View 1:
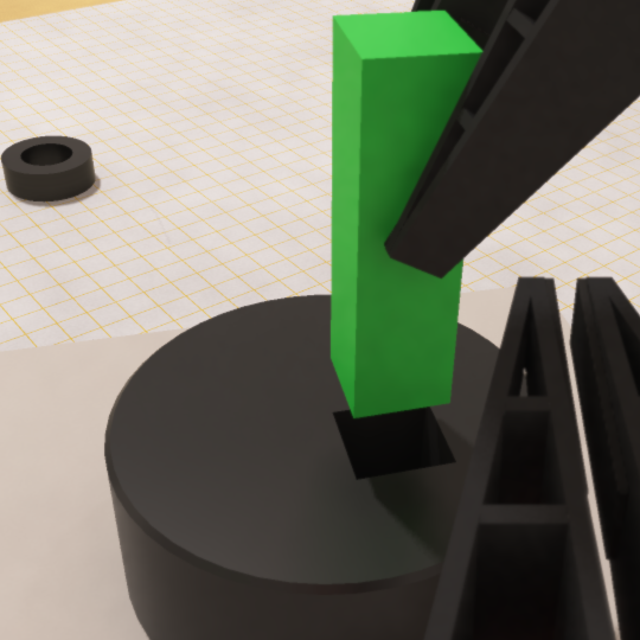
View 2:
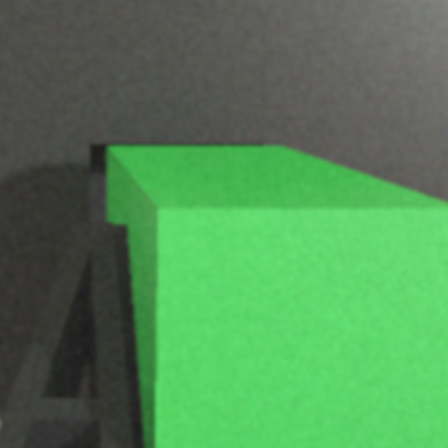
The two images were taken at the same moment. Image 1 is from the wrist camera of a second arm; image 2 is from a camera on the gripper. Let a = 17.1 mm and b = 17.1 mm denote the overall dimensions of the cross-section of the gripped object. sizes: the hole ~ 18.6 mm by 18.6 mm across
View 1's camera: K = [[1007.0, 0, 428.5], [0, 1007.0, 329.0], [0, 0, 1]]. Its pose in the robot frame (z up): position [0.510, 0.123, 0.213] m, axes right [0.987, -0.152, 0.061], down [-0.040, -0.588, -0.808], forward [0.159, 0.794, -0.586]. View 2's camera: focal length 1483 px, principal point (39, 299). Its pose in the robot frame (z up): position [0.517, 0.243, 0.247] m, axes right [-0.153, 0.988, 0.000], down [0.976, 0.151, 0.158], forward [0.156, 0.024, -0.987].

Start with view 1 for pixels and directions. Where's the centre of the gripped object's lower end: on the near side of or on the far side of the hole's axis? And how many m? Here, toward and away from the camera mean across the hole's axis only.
0.0002 m to the far side
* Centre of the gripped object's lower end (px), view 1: (389, 379)
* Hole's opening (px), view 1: (392, 436)
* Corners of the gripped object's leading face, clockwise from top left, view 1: (330, 357), (420, 345), (449, 403), (353, 418)
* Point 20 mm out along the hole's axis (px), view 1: (397, 350)
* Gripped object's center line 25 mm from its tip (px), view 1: (394, 260)
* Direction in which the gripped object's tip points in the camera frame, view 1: [-0.06, 0.81, 0.59]
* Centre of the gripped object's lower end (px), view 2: (193, 233)
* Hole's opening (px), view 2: (175, 229)
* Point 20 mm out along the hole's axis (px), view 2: (195, 253)
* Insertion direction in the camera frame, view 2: [0.00, -0.16, 0.99]
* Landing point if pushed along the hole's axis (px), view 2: (181, 219)
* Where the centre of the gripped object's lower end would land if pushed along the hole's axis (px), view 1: (386, 435)
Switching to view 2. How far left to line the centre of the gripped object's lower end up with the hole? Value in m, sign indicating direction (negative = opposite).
0.0005
